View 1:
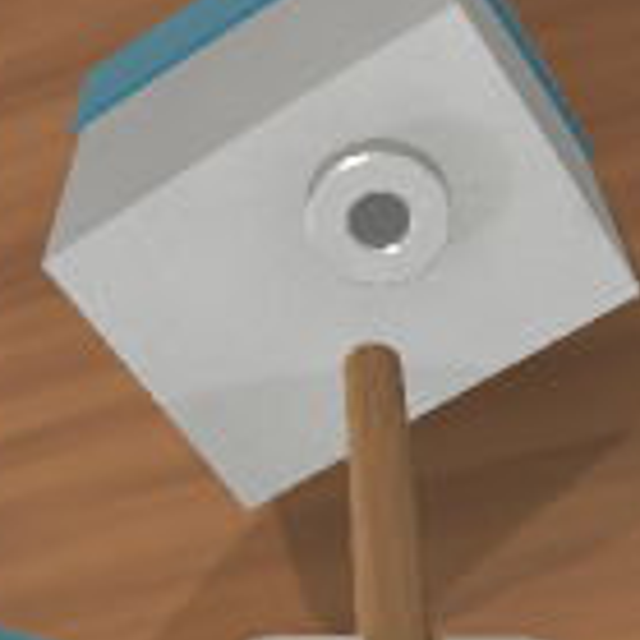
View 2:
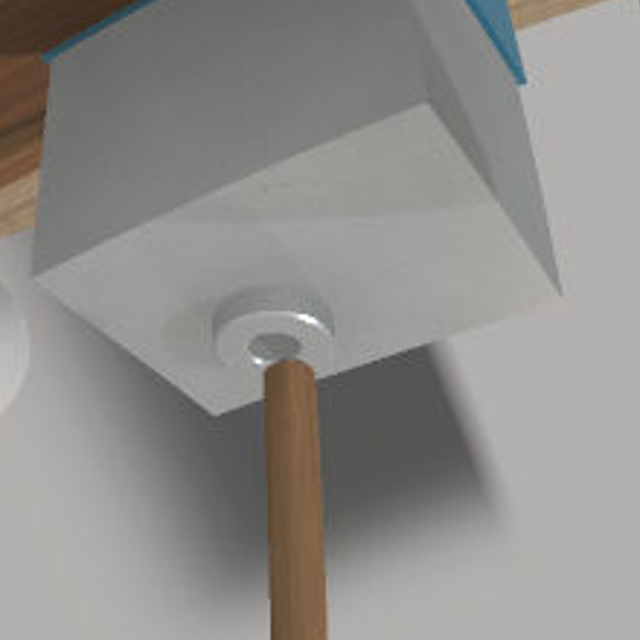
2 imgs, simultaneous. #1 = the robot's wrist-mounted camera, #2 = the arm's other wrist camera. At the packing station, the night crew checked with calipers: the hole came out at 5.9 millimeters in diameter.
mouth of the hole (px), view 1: [380, 222]
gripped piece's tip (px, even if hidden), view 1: [372, 364]
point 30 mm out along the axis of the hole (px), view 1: [398, 381]
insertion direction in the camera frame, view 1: [0.03, -0.61, 0.79]
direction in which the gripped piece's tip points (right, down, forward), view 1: [0.04, -0.59, 0.81]
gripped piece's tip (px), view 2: [289, 370]
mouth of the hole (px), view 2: [273, 349]
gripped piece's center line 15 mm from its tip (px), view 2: [294, 499]
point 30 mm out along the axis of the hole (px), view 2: [281, 588]
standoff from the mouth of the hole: 9.7 mm
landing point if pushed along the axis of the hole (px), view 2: [285, 296]
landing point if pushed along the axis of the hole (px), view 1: [368, 316]
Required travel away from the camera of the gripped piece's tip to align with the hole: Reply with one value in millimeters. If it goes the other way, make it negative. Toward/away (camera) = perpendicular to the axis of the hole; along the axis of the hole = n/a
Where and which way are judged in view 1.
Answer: -9.8
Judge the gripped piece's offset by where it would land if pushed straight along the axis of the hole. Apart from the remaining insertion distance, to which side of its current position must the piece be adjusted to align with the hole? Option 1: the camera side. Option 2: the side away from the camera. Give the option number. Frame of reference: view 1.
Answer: 1
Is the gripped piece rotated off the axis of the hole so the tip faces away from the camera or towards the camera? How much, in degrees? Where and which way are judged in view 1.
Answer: 1° away
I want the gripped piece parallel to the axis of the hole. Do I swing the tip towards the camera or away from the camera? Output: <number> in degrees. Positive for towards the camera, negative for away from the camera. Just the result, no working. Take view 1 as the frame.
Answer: 1
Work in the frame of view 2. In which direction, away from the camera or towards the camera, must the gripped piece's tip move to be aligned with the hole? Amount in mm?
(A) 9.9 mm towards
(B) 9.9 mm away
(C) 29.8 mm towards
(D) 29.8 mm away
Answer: B
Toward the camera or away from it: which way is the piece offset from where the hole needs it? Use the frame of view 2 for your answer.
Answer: Toward
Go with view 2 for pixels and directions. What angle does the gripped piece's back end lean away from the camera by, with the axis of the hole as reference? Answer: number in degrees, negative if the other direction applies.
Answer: 1
